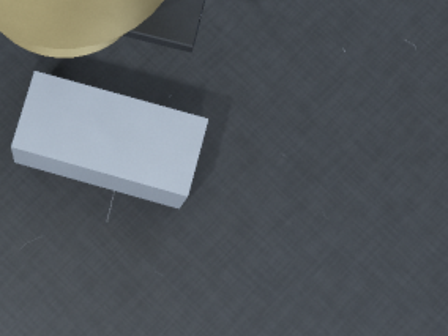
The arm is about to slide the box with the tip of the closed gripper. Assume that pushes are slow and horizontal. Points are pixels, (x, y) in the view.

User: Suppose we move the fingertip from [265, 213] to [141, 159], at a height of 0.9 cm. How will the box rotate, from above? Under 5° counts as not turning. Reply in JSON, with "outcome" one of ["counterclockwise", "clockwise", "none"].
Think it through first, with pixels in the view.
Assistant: In the view, it goes mostly left.
The center of mass is at [108, 141].
The push's line passes through the center of mass.
Pushing left, through the center of mass, slides it with almost no turn.
Answer: {"outcome": "none"}
